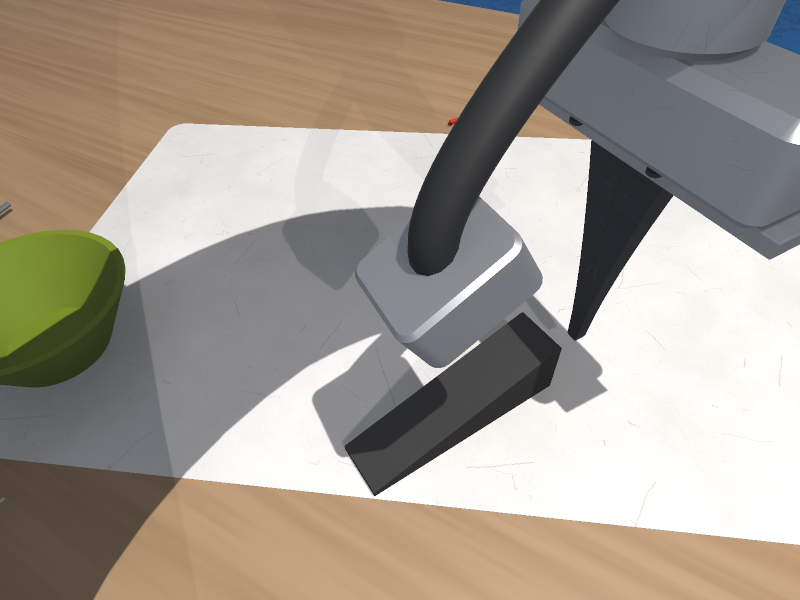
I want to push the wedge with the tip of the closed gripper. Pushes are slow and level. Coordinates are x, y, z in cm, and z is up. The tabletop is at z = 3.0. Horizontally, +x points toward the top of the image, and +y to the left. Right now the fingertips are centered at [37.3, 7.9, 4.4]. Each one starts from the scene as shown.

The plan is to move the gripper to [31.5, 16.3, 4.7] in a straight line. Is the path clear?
No

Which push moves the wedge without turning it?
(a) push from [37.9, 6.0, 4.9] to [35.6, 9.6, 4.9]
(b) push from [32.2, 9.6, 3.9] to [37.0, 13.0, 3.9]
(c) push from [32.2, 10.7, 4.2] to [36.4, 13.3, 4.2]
(a)

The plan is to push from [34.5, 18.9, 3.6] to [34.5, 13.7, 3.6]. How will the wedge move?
It slides, and turns counterclockwise by about 15° (seen from above).

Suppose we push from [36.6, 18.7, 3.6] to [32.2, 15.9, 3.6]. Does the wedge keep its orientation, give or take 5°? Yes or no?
No

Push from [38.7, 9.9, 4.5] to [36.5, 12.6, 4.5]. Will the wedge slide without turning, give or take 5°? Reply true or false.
true

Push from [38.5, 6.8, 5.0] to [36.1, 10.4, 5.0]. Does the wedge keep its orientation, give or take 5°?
Yes

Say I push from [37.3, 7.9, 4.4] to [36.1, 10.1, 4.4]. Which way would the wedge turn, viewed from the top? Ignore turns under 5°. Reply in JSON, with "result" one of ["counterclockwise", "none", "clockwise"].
{"result": "none"}

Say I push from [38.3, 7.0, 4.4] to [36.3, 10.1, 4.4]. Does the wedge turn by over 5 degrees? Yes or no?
No

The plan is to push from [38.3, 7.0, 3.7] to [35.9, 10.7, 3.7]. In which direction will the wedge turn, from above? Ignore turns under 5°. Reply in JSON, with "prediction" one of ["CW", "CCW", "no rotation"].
{"prediction": "no rotation"}
